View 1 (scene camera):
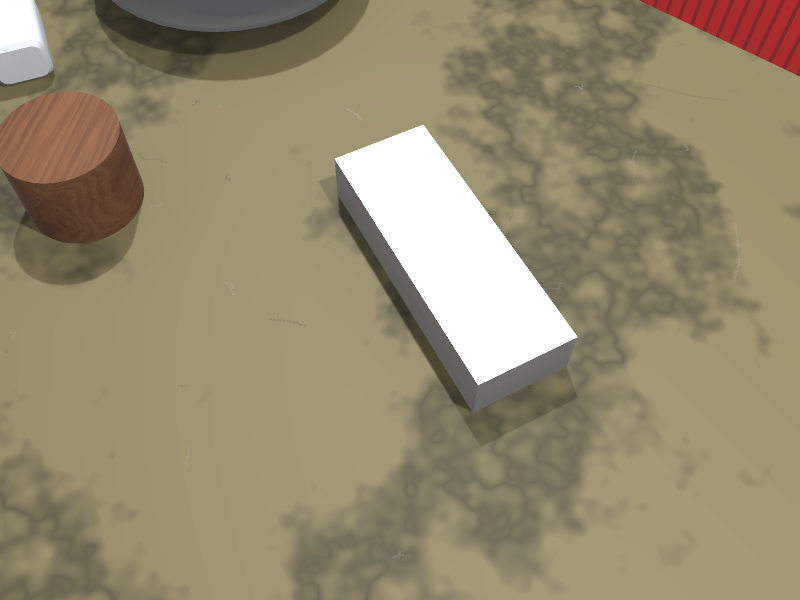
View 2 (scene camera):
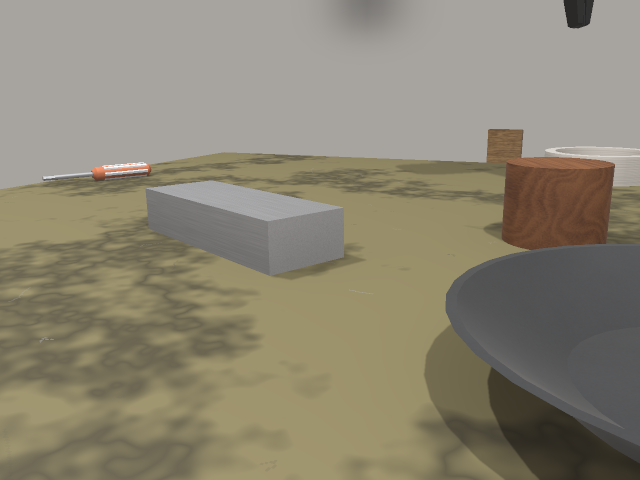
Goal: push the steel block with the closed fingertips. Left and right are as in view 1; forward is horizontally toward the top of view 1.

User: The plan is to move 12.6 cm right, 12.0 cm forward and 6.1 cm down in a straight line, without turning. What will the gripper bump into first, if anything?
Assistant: Nothing
